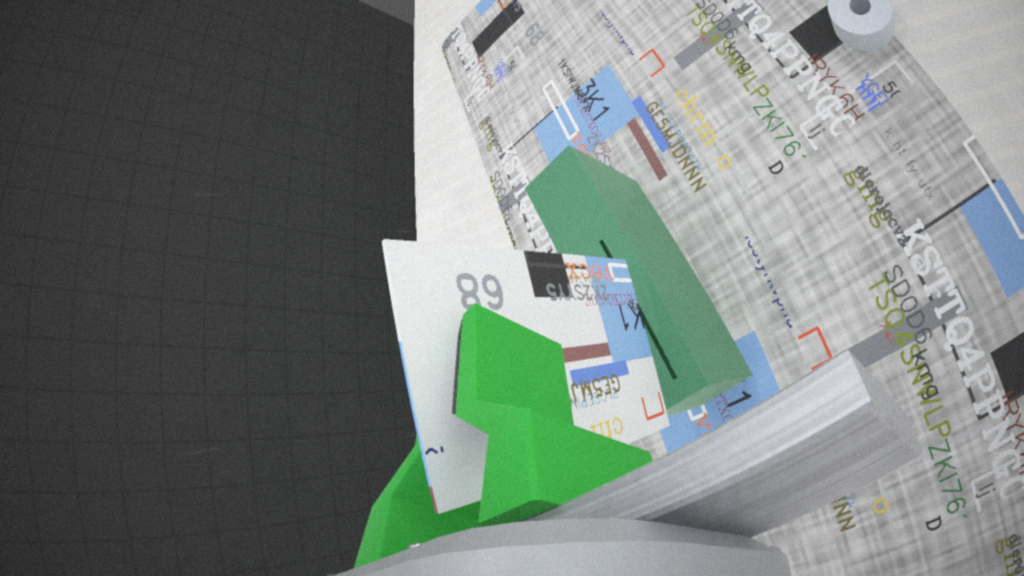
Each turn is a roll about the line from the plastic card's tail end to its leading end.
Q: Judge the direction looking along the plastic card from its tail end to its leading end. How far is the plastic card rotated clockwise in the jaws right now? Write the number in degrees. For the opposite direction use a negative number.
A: 15.4
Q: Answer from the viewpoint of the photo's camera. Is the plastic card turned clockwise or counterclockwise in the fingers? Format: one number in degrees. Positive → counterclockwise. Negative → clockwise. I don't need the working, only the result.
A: -15.4
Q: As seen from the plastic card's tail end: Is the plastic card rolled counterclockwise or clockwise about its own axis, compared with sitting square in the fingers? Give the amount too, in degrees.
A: 15.4 degrees clockwise
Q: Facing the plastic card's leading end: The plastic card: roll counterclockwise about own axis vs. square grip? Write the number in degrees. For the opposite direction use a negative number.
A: 15.4
